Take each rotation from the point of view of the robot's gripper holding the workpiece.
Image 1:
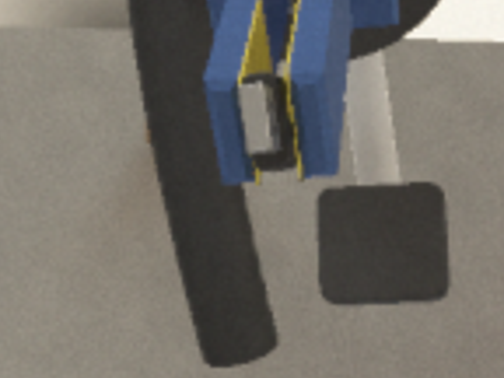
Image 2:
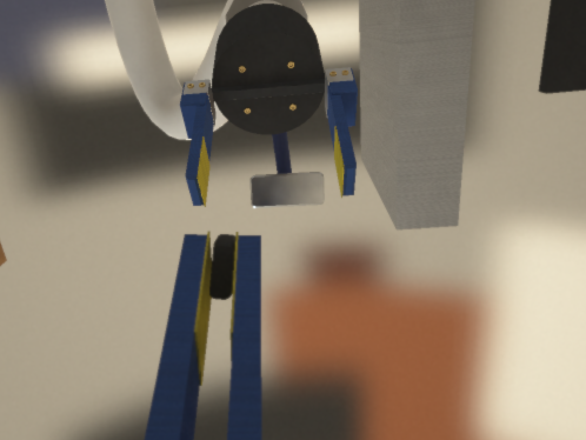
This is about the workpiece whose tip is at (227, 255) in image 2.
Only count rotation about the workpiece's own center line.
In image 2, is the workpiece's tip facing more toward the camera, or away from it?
Away
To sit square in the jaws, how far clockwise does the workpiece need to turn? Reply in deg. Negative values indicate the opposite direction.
-5
